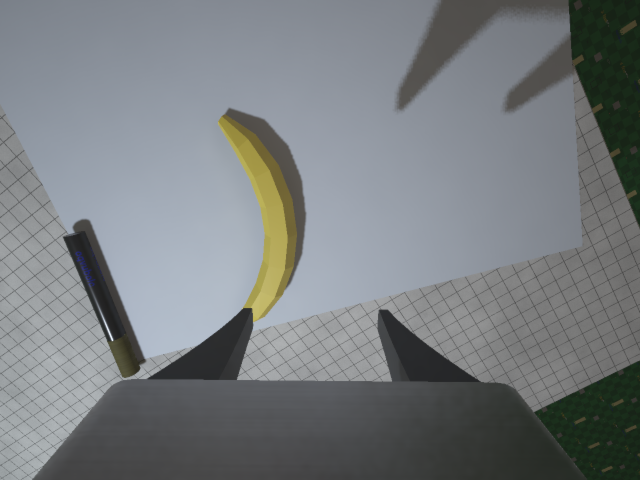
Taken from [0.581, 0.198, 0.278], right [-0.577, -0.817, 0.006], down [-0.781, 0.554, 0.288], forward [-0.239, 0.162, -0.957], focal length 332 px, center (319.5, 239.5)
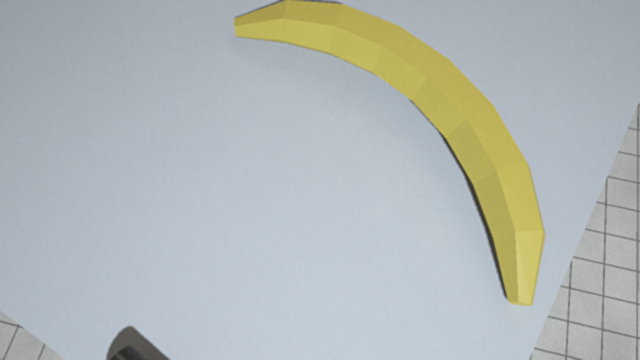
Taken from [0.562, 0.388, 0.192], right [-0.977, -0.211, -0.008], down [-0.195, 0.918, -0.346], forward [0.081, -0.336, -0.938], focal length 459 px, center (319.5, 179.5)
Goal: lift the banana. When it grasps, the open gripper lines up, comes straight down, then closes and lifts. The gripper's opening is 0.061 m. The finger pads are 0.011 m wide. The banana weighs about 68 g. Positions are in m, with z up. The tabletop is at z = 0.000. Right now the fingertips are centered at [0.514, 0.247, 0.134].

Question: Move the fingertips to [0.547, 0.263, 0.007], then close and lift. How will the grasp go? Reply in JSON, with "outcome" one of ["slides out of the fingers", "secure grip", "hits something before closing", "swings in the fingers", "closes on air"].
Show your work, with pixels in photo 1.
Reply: Open fingertips: [241, 220] and [314, 221]
Their height above the table: 0.007 m
Way in: clear.
The fingers overlap it by 0.016 m from their tips.
Width at the pads: 0.027 m
Once gripped, the pads press on it about 5° from head-on.
Weight: about 68 g
Center of mass: [268, 233], 0.013 m horizontally from the middle of where it's gripped
The pads can hold that.
Answer: {"outcome": "secure grip"}
